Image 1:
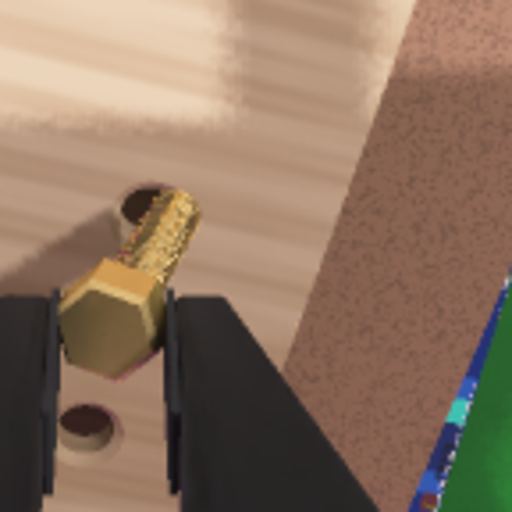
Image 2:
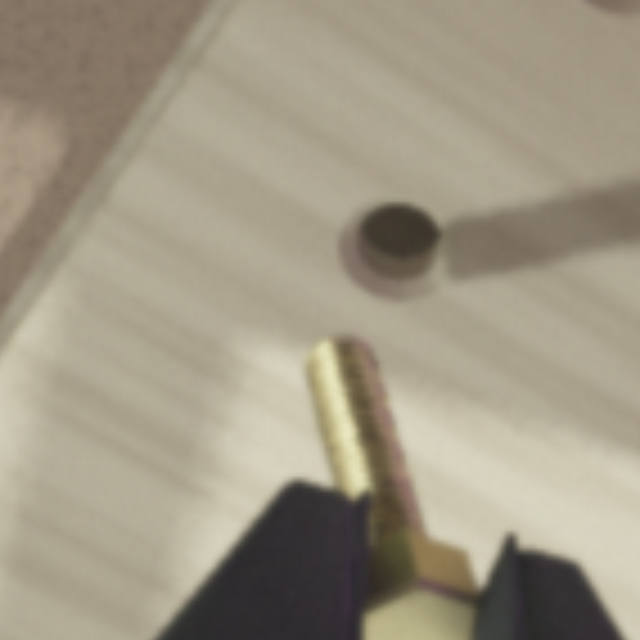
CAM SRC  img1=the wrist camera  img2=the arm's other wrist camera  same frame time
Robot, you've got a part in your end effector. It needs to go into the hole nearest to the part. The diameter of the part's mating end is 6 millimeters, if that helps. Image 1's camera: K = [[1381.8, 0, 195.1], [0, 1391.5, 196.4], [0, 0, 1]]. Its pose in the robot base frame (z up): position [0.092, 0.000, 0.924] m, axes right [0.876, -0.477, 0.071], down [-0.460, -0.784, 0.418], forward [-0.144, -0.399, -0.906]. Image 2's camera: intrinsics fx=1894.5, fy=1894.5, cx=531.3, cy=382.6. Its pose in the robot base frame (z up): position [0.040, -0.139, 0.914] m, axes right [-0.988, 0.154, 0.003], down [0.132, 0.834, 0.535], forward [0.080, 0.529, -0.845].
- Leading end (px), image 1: (176, 213)
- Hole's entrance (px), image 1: (150, 219)
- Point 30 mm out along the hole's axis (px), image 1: (163, 349)
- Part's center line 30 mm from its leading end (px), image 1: (104, 334)
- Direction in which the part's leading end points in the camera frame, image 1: [0.21, -0.36, 0.91]
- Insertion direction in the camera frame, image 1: [-0.07, -0.42, 0.91]
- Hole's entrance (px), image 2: (398, 249)
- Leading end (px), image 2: (339, 362)
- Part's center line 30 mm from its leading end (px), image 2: (414, 637)
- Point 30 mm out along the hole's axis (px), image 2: (374, 452)
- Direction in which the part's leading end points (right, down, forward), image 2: [-0.24, -0.64, 0.73]
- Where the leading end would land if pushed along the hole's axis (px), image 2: (349, 297)
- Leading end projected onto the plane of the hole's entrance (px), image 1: (171, 175)
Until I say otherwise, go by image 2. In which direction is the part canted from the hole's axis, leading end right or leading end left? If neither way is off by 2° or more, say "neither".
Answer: Left
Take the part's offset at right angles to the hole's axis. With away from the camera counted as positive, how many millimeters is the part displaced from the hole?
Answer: 5.2 mm
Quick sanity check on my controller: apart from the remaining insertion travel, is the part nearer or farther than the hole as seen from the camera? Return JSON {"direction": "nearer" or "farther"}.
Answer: {"direction": "farther"}
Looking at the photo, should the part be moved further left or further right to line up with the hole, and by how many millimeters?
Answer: Further right, 3.5 mm
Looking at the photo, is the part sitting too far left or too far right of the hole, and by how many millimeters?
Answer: Too far left, 3.5 mm
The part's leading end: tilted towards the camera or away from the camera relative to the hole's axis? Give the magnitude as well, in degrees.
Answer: Towards, 6°
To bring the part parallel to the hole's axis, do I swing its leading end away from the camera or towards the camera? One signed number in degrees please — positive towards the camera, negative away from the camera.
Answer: -6
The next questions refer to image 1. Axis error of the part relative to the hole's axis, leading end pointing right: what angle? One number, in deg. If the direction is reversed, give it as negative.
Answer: 16
